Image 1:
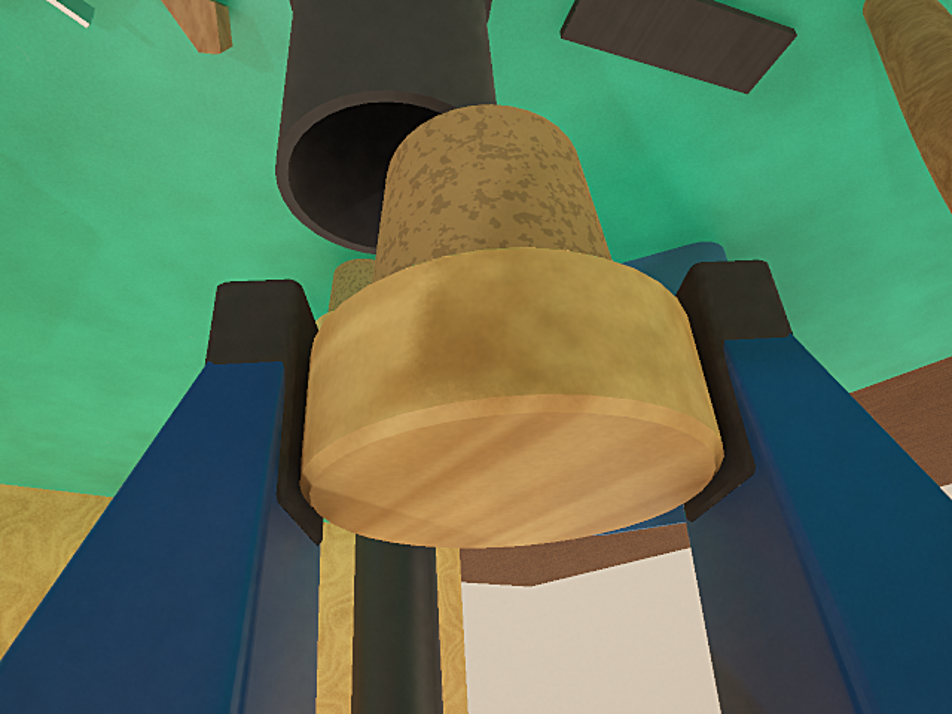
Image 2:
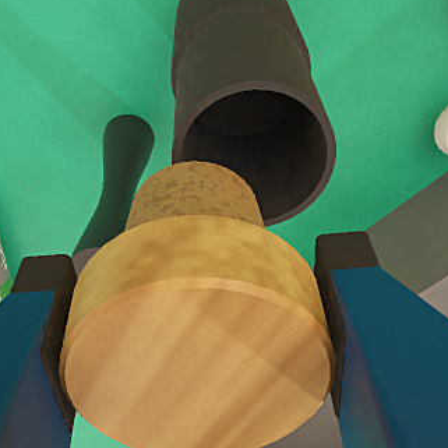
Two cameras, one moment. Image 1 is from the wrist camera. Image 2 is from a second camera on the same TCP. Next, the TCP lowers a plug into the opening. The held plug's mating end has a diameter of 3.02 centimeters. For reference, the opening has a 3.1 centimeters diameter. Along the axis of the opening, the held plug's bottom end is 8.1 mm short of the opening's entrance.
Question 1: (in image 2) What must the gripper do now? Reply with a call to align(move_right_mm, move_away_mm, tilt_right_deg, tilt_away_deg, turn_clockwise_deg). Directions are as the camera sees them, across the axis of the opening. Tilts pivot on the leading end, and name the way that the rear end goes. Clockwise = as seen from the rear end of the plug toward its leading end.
align(13.1, -7.7, -1, -2, 0)

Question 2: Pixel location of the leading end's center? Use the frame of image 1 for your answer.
(484, 186)

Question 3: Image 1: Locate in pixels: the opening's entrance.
(392, 185)

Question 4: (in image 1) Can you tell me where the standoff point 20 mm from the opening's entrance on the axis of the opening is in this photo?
(393, 293)

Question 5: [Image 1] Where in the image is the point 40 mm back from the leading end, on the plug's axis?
(508, 460)

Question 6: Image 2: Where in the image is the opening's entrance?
(253, 160)

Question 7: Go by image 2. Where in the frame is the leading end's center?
(194, 217)

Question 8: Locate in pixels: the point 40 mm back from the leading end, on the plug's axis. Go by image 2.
(197, 364)

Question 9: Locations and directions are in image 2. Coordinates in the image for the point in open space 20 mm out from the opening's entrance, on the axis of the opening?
(261, 212)

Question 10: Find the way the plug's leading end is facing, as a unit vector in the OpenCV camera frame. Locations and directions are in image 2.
[-0.01, -0.65, 0.76]

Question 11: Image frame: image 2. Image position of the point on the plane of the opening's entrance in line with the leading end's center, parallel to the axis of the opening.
(194, 196)

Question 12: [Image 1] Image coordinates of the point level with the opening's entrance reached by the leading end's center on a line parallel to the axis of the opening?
(479, 144)
